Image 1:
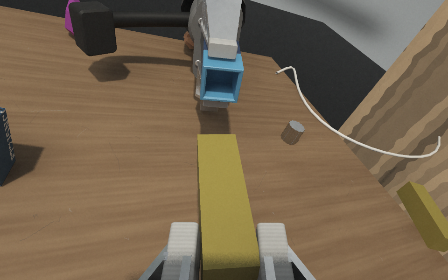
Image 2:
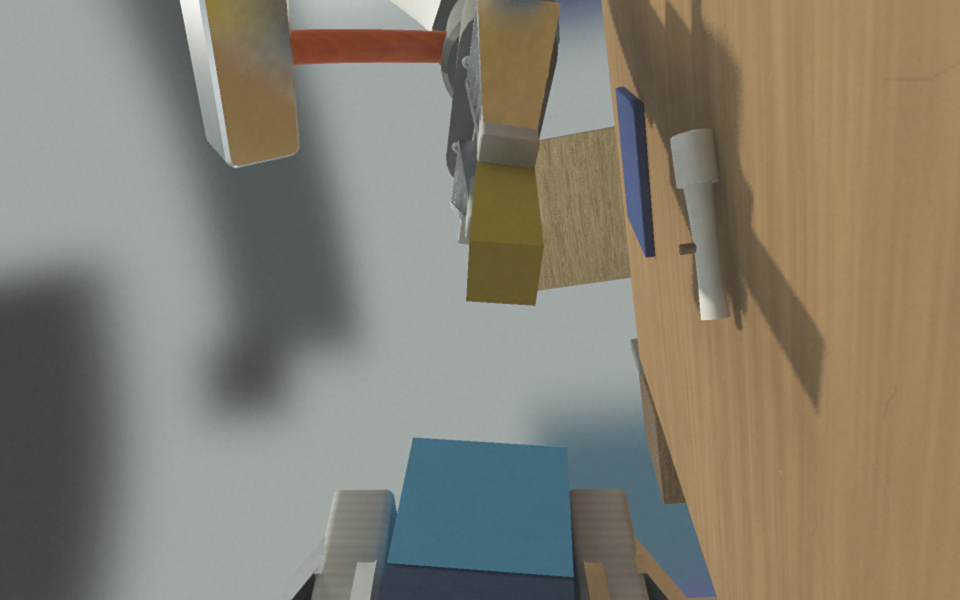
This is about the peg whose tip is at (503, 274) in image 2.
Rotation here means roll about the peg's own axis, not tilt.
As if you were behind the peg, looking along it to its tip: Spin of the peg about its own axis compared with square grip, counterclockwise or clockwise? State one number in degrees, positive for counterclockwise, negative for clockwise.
-5

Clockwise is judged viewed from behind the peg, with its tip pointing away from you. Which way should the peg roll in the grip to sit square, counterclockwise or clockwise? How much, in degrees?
counterclockwise, 5°

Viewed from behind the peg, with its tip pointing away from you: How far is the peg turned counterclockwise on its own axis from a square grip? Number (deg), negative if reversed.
-5

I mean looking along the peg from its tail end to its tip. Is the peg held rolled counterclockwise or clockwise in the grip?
clockwise
